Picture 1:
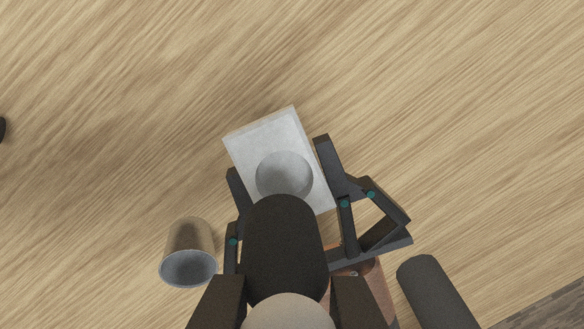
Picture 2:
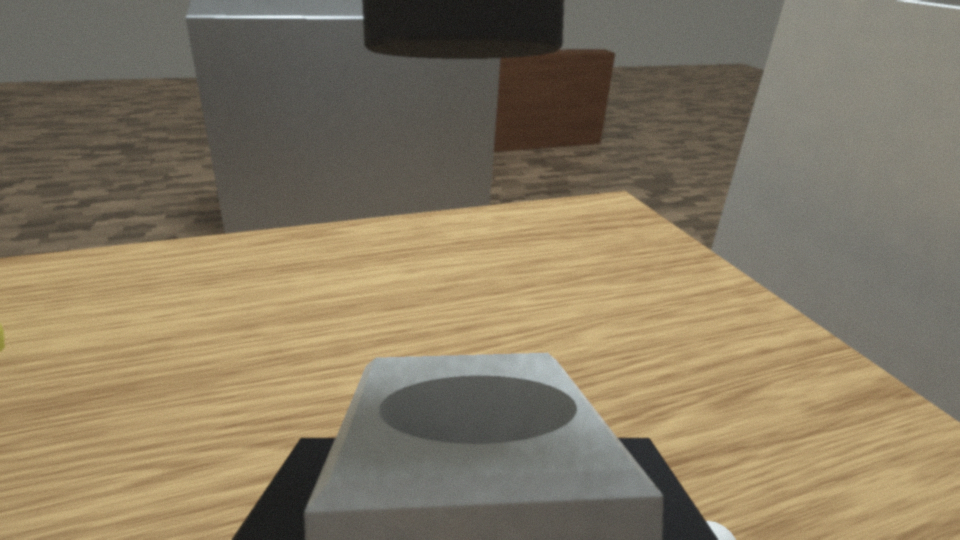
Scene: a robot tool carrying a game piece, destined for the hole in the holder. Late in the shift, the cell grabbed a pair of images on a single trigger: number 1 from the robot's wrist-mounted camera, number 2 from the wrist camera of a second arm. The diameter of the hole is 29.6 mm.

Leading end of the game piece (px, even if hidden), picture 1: [280, 225]
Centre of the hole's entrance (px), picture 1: [284, 179]
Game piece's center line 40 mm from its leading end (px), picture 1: [285, 305]
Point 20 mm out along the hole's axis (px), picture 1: [283, 191]
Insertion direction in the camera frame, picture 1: [0.01, -0.24, 0.97]
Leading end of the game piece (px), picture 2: [463, 50]
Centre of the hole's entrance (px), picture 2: [477, 404]
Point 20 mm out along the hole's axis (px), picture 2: [476, 272]
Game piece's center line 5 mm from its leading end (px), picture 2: [463, 11]
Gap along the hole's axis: 50.9 mm
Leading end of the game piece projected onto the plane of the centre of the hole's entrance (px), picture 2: [468, 410]
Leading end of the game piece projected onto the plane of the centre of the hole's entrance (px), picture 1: [283, 185]
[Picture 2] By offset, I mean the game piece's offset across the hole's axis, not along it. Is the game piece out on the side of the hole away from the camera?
No
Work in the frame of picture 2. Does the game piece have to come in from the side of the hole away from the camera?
No
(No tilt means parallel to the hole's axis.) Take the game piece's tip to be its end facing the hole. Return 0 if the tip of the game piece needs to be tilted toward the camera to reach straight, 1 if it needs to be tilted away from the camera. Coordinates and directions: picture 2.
0
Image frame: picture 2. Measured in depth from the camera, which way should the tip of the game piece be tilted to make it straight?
Toward the camera
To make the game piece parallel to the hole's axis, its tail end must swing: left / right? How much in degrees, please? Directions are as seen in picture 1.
Left, 4°
